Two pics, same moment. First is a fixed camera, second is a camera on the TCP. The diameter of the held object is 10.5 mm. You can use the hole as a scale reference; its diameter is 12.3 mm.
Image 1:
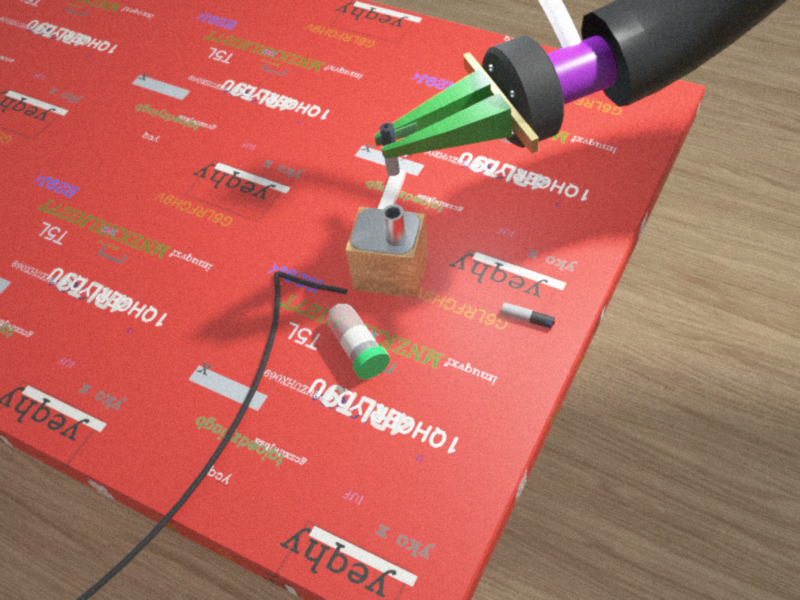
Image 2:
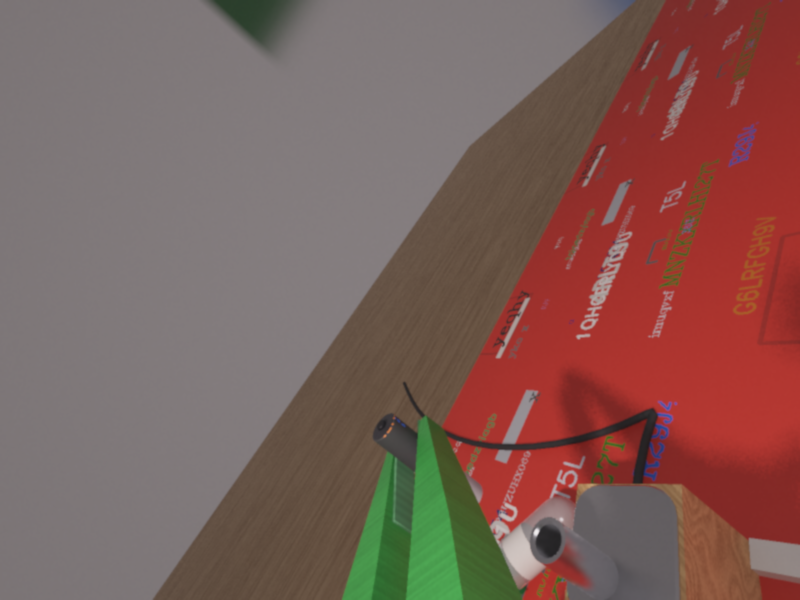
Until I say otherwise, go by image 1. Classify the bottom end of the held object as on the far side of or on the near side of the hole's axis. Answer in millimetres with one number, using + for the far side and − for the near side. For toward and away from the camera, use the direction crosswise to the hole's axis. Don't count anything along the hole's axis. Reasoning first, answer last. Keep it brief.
Image 1: tip at (393, 172), hole at (392, 212)
Image 2: tip at (471, 496), hole at (547, 539)
Let g be the gap along the axis, d the offset away from image 1's camera, and s the offset to the right in image 1
s ≈ 4.7 mm
In image 1 it looks 29.9 mm out along the axis: 0.67 g + 0.74 d = 29.9
In image 2 it looks 26.5 mm out along the axis: 0.69 g - 0.57 d - 0.45 s = 26.5
Solving: g = 42.8 mm, d = 1.6 mm
Final answer: 1.6
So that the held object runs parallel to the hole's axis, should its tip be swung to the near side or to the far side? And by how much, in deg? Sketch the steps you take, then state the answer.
If it were straight, the held object would be seen about 45° from end-on
It's seen about 48° from end-on
Its tail end leans 48 - 45 = 3° to the far side, so its tip points to the near side
Final answer: far side, 3°
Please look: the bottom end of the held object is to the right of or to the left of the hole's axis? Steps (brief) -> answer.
Tip at (393, 172), hole at (392, 212)
Gap along the axis ≈ 42.8 mm
Pushed straight in, it lands at (398, 210)
Its miss has a component of 5.8 px right
Scale that way ≈ 1.25 px/mm
Offset = 5.8 / 1.25 = 4.6 mm
Final answer: right
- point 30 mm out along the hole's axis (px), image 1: (389, 186)
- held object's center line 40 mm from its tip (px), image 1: (387, 130)
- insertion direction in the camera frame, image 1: [0.07, 0.58, 0.81]
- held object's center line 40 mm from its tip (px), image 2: (391, 433)
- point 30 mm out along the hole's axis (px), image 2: (493, 502)
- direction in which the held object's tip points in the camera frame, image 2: [0.71, 0.66, 0.26]
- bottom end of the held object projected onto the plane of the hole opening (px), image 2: (551, 551)
